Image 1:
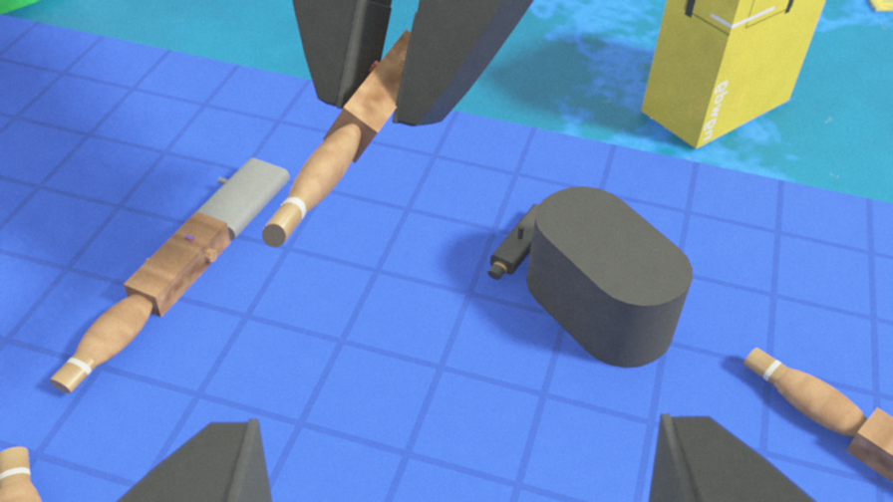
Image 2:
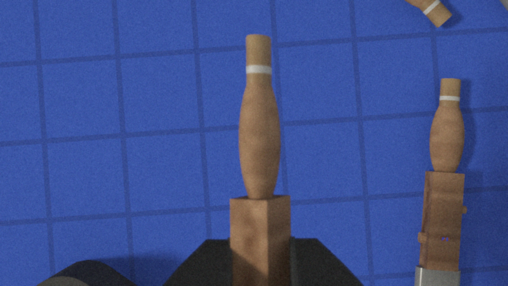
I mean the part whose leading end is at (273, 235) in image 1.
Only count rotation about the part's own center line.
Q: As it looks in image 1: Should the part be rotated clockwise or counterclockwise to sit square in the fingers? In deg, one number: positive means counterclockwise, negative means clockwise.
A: 28

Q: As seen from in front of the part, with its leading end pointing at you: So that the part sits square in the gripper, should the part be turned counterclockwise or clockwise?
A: Counterclockwise

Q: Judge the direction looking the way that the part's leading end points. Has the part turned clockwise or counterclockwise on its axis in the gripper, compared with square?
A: Counterclockwise

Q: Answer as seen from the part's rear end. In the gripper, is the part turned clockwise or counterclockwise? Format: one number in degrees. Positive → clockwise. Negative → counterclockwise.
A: -28
